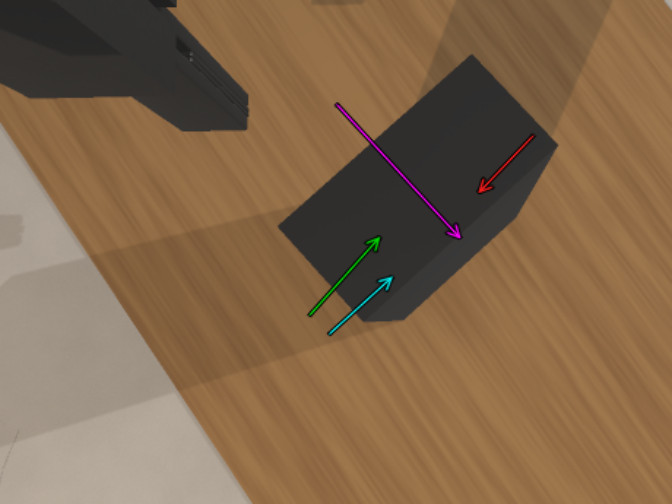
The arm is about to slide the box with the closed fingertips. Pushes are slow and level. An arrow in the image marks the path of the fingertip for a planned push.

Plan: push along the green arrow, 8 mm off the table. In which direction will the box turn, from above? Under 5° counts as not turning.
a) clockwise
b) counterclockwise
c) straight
a
